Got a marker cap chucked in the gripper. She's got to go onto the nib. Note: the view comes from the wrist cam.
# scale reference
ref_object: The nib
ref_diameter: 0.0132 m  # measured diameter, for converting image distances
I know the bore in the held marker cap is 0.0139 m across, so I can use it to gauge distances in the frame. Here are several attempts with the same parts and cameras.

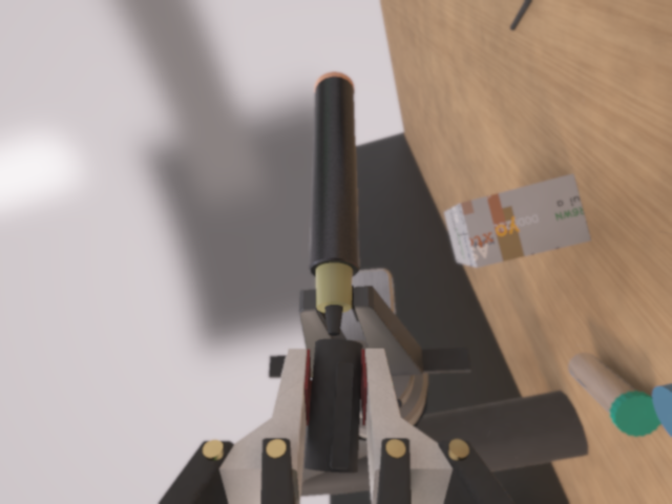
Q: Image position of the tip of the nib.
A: [333, 334]
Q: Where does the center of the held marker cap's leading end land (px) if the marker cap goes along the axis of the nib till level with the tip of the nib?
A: [339, 334]
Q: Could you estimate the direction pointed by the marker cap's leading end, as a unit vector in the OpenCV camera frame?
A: [0.07, -0.92, 0.40]

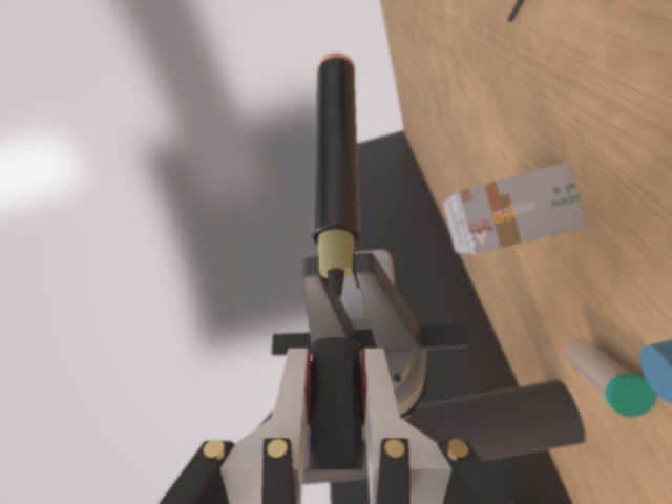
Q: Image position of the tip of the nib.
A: [336, 296]
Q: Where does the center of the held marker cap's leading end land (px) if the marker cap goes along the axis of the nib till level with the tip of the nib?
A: [336, 296]
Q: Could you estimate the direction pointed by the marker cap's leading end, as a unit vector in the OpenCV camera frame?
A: [0.00, -0.88, 0.47]

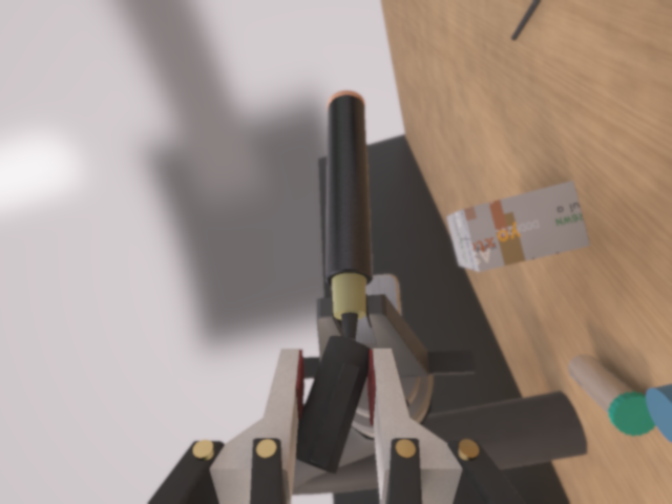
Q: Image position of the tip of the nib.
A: [350, 339]
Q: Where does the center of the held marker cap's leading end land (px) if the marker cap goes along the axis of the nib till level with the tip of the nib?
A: [351, 330]
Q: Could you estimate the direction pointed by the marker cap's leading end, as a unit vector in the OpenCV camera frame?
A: [0.34, -0.86, 0.38]

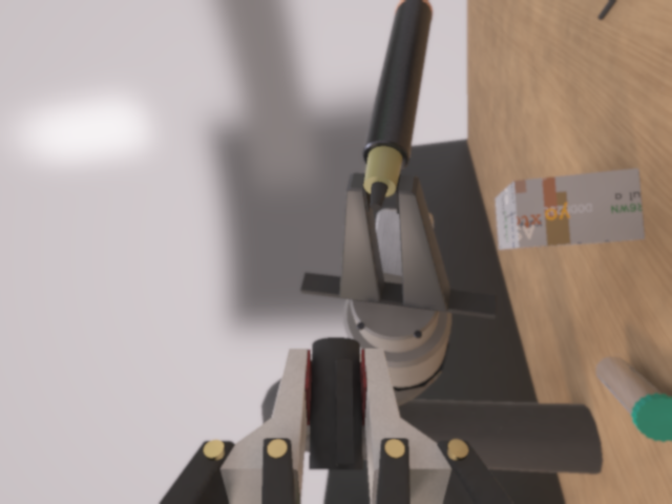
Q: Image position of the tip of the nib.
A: [375, 207]
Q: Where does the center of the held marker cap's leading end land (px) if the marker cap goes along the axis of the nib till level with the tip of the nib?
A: [361, 221]
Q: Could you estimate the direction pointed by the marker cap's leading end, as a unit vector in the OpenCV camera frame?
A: [0.00, -0.88, 0.47]

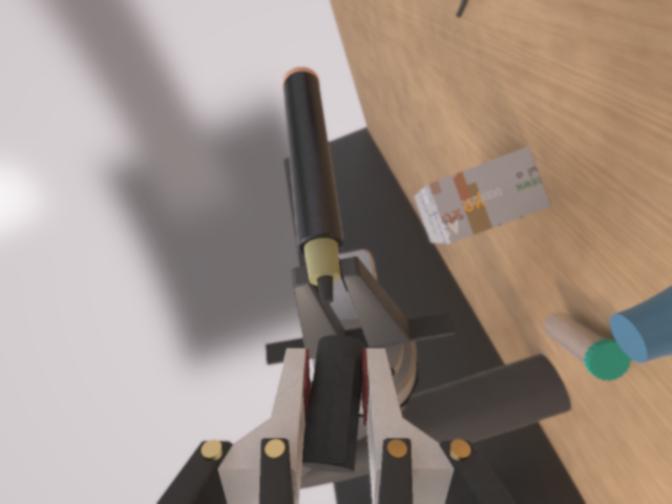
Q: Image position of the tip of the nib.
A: [327, 301]
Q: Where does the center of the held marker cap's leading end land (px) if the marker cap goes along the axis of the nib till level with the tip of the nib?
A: [335, 294]
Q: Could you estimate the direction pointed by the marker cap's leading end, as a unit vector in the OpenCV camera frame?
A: [0.12, -0.83, 0.55]

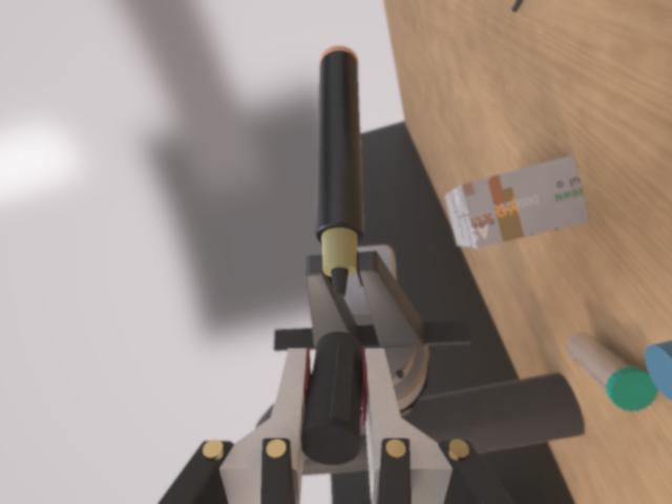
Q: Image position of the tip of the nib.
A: [339, 295]
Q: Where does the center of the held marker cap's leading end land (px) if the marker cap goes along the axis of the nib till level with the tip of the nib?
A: [339, 300]
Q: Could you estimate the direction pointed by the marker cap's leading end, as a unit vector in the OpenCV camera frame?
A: [0.08, -0.48, 0.88]

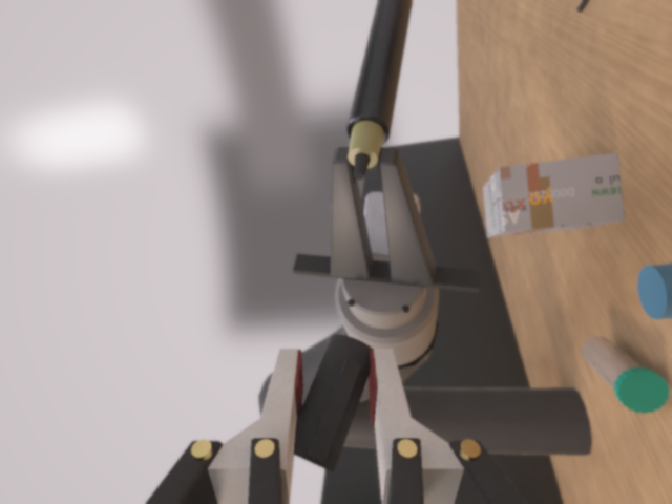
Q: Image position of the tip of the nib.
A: [358, 176]
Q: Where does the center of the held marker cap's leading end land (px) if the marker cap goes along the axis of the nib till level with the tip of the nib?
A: [380, 192]
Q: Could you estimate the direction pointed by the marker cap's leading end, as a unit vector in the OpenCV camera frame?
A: [0.38, -0.81, 0.45]

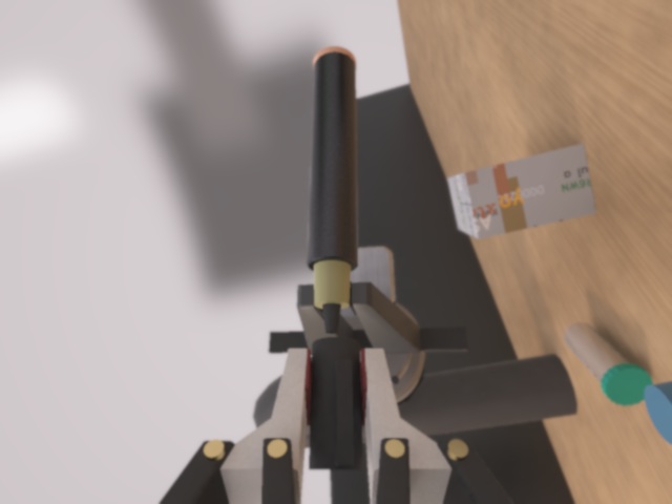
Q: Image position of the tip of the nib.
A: [331, 332]
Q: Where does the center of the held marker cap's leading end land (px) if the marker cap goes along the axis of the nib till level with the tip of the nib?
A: [336, 332]
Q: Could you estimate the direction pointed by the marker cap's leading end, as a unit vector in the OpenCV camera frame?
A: [0.00, -0.88, 0.47]
